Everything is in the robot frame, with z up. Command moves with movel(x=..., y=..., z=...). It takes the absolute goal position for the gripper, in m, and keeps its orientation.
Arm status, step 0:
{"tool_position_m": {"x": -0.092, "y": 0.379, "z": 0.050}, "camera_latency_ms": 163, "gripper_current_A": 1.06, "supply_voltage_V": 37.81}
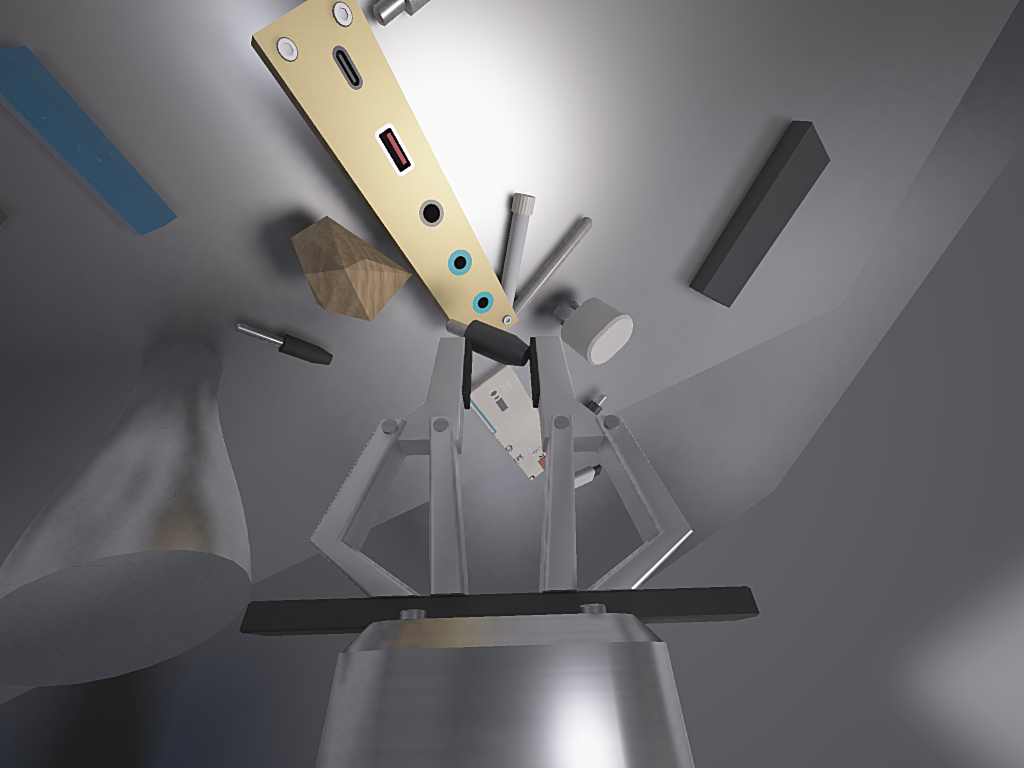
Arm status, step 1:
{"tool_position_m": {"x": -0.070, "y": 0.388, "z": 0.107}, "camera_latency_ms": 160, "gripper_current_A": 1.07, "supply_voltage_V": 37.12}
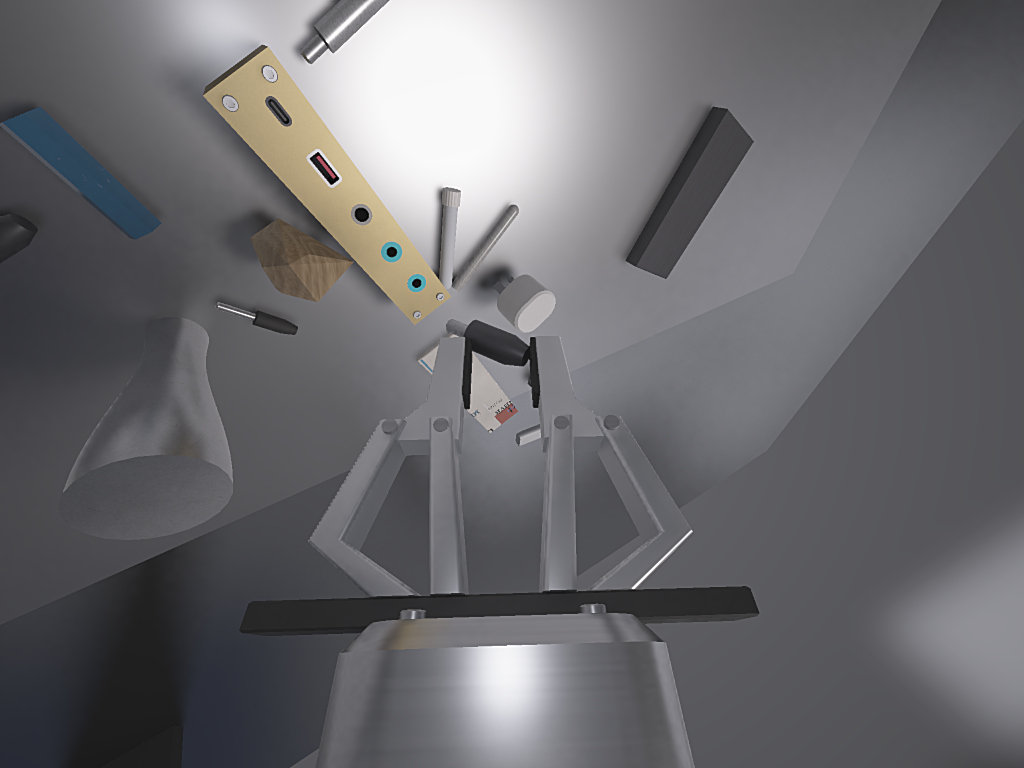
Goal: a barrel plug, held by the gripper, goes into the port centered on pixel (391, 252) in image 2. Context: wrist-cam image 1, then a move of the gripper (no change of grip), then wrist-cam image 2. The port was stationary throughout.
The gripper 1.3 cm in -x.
movel(x=-0.083, y=0.388, z=0.107)
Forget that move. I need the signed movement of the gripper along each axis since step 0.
{"x": 0.022, "y": 0.009, "z": 0.057}
